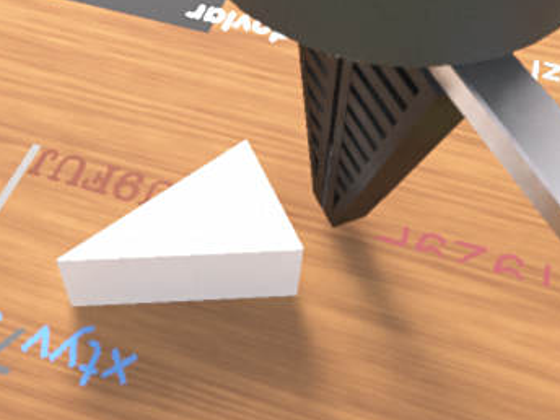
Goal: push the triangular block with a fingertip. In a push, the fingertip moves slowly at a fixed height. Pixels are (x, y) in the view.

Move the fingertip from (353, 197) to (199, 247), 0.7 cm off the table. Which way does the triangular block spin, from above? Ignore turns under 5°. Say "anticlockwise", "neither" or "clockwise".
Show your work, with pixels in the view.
In the view, it goes mostly left.
The center of mass is at (205, 238). Projected to the push's height, it's at (205, 246).
The push's line passes through the center of mass.
Pushing left, through the center of mass, slides it with almost no turn.
Answer: neither
